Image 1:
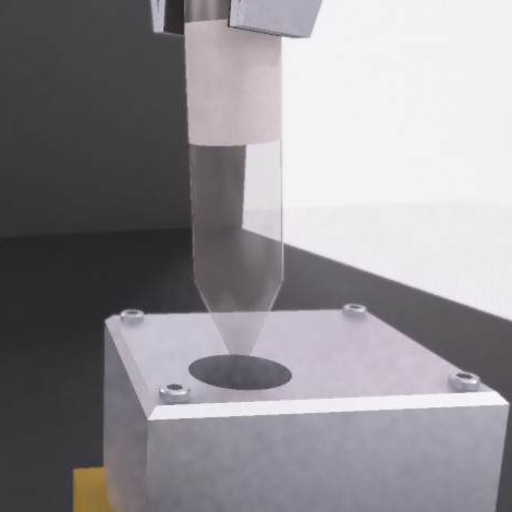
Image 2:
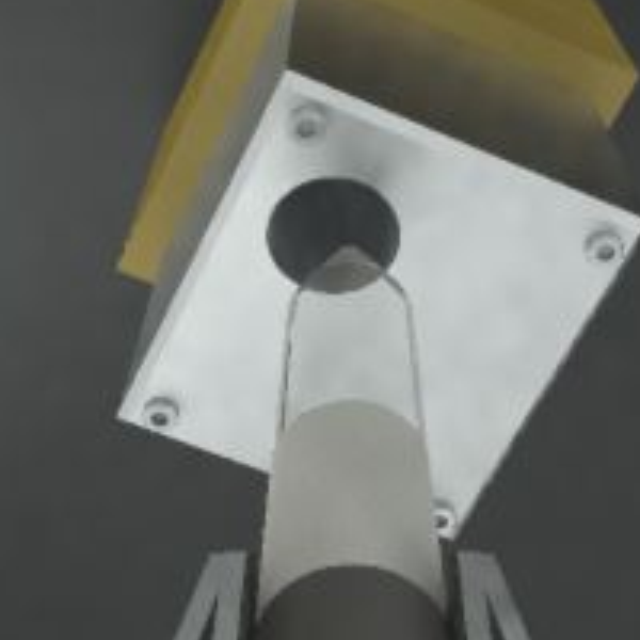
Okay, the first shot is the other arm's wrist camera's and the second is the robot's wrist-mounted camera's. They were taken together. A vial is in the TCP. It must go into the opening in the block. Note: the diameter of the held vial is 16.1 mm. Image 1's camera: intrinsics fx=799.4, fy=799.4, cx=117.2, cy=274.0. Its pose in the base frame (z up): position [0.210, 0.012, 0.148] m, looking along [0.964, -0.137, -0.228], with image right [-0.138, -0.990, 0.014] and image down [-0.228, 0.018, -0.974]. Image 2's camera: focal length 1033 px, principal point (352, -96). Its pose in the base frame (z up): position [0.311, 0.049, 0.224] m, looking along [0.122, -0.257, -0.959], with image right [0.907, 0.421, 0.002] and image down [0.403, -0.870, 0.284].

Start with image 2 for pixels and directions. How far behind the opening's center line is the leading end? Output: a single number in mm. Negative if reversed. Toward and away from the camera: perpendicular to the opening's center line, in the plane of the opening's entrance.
2.0
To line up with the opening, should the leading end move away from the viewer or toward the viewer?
toward
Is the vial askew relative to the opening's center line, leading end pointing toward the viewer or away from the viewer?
away
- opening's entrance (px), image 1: (239, 371)
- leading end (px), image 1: (240, 353)
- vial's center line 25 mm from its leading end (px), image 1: (237, 223)
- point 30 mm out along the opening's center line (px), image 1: (247, 210)
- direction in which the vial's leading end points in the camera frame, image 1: [0.06, 0.96, 0.27]
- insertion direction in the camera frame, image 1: [-0.01, 0.97, 0.23]
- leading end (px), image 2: (349, 259)
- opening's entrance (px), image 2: (333, 236)
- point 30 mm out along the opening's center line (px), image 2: (329, 393)
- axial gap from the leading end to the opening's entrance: 2.5 mm
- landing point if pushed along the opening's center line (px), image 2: (349, 248)
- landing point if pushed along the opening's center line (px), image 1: (239, 365)
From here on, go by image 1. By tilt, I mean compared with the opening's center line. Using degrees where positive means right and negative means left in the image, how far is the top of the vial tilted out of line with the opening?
-4°
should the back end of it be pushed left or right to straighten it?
right
